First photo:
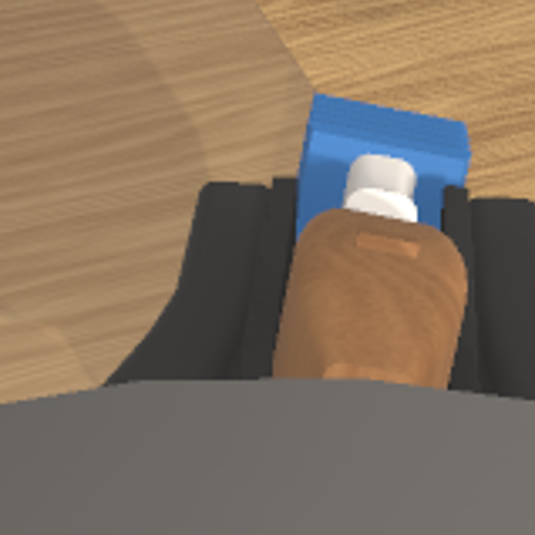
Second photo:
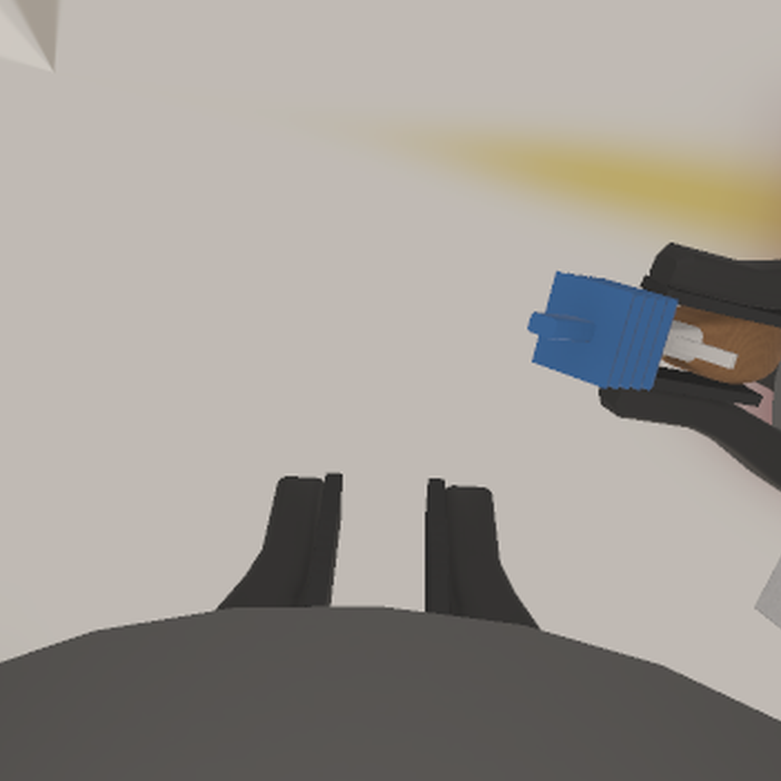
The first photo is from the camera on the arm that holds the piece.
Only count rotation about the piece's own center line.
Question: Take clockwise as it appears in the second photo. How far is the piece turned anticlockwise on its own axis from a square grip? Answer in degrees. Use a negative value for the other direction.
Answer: 8.1

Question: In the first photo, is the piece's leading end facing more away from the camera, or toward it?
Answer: Away
